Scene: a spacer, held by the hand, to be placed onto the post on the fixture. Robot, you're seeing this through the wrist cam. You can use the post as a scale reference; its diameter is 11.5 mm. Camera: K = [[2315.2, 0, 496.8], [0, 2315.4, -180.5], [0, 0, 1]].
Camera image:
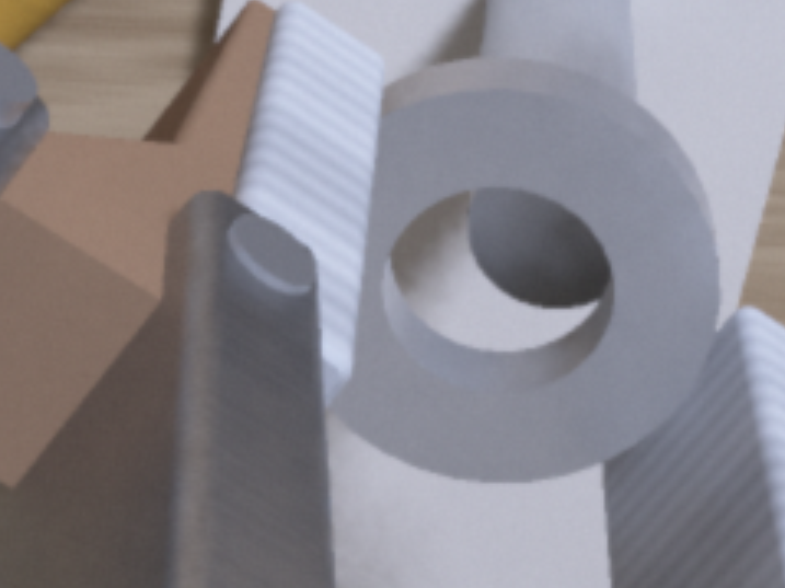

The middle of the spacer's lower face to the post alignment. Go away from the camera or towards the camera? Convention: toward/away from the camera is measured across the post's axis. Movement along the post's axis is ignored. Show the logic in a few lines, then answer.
Leading end at (501, 252), post at (557, 229)
Gap along the axis ≈ 6.3 mm
Pushed straight on, it lands at (503, 205)
Its miss has a component of 22.2 px towards the camera
Scale that way ≈ 14.13 px/mm
Offset = 22.2 / 14.13 = 1.6 mm
=> Away
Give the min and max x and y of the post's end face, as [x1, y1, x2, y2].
[467, 147, 647, 308]
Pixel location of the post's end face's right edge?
(647, 231)
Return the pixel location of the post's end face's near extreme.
(560, 146)
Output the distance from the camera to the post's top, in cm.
15.0 cm
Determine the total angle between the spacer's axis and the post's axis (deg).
1°
